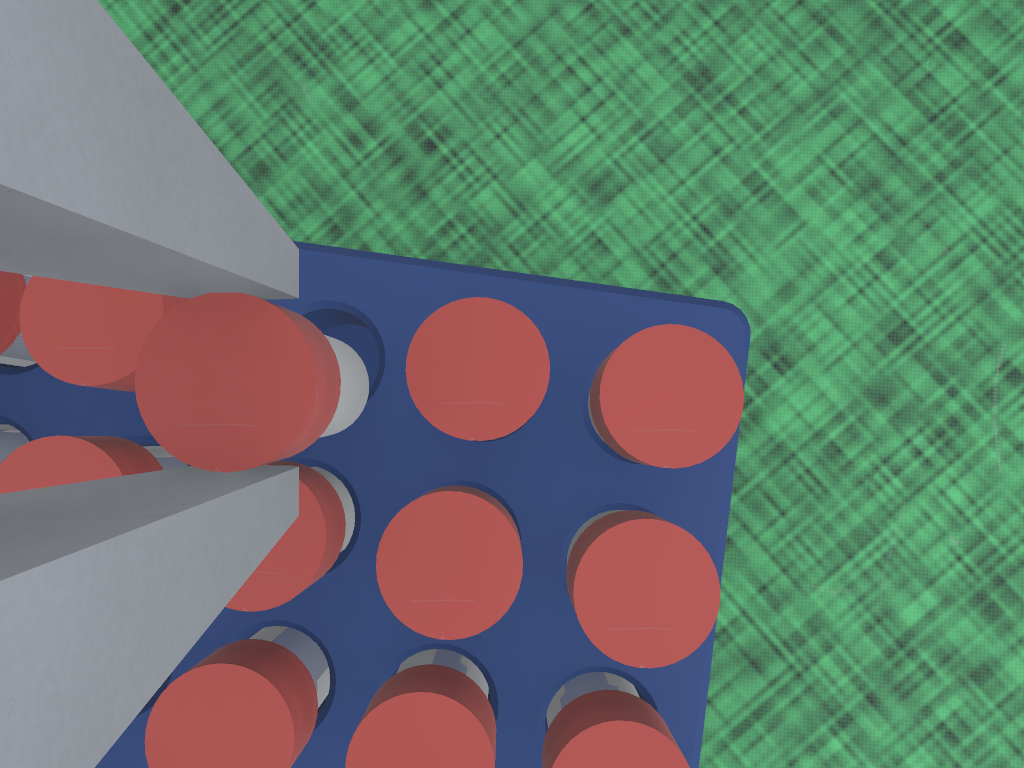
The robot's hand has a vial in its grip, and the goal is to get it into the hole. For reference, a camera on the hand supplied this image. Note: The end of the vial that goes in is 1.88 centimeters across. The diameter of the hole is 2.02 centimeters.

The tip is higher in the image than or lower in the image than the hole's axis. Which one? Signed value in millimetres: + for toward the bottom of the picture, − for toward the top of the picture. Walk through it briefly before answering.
Tip at (320, 386), hole at (325, 359)
Gap along the axis ≈ 2.7 mm
Pushed straight in, it lands at (323, 387)
Its miss has a component of 27.7 px toward the bottom of the picture
Scale that way ≈ 5.21 px/mm
Offset = 27.7 / 5.21 = 5.3 mm
=> 5.3

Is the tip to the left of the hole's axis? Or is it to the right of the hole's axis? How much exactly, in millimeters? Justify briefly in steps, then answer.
Tip at (320, 386), hole at (325, 359)
Gap along the axis ≈ 2.7 mm
Pushed straight in, it lands at (323, 387)
Its miss has a component of 1.7 px to the left
Scale that way ≈ 5.24 px/mm
Offset = 1.7 / 5.24 = 0.3 mm
=> left, 0.3 mm

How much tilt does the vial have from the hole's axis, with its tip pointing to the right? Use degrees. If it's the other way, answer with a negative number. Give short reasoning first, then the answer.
Tip at (320, 386)
50 mm back along its center line: (226, 381)
If it were straight, that would be at (226, 359)
The difference has a component of 0.6 px to the right
At about 8.02 px/mm, that's 0.6 / 8.02 = 0.1 mm
Its tail end leans asin(0.1 / 50) = 0° that way
=> 0

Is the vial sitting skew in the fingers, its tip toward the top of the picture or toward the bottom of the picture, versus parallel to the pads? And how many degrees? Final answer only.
down, 1°

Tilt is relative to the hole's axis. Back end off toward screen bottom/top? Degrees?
Toward screen bottom, 3°

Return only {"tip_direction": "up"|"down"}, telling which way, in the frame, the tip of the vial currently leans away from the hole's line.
{"tip_direction": "up"}

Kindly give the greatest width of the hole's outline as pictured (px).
106 px

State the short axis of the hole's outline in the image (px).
103 px

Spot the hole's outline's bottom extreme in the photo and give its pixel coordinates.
(324, 412)

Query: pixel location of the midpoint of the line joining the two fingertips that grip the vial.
(251, 382)

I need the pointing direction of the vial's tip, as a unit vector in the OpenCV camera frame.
[-0.01, 0.02, 1.00]

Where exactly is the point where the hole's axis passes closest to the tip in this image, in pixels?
(322, 358)
